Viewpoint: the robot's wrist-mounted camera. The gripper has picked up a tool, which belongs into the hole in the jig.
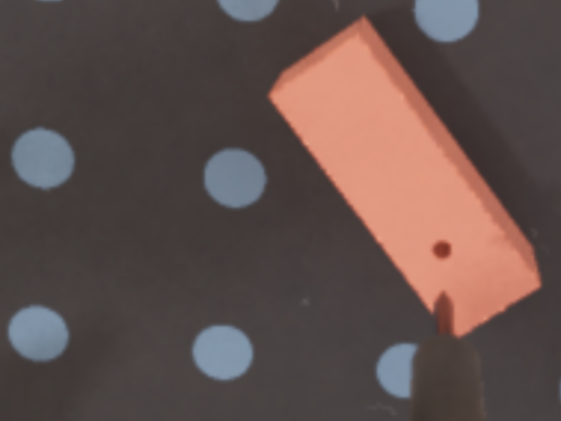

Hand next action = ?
It's lined up and straight, so guide it straight in.
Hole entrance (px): (442, 250)
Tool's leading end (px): (443, 291)
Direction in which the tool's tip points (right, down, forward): [0.01, -0.19, 0.98]
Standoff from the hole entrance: 15.4 mm
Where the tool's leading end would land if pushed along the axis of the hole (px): (442, 250)
